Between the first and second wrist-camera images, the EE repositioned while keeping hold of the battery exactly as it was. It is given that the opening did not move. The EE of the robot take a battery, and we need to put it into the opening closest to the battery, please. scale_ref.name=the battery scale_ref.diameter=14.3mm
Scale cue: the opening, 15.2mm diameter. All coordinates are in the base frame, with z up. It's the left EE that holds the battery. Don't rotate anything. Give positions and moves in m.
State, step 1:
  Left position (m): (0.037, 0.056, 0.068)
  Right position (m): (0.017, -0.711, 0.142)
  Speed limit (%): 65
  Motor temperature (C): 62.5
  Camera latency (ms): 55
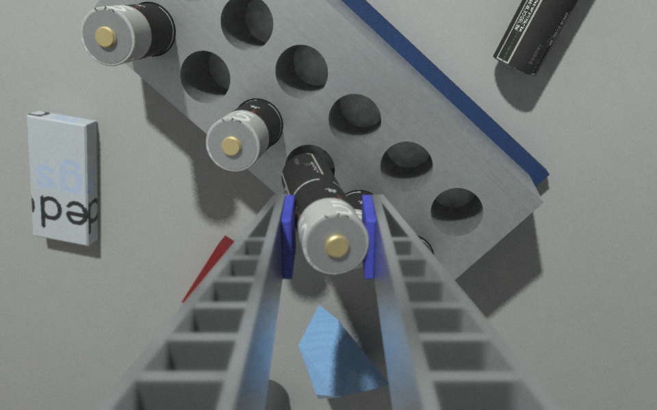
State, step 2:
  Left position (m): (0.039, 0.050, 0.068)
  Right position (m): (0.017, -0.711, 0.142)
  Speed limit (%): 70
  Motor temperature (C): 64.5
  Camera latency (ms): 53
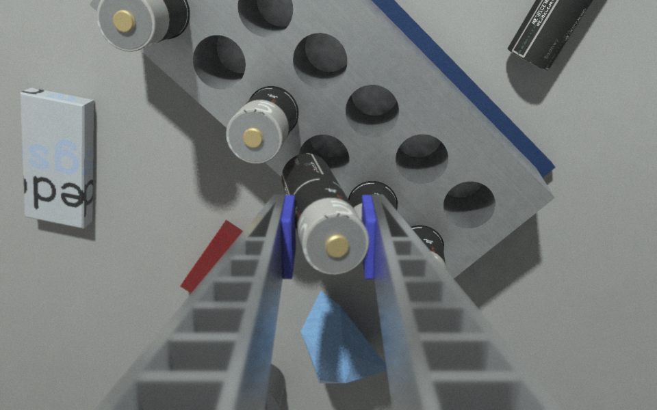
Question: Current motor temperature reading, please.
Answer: 64.5 C
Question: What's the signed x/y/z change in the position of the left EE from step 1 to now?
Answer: (0.002, -0.006, 0.000)
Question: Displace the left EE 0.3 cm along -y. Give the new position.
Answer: (0.039, 0.047, 0.068)
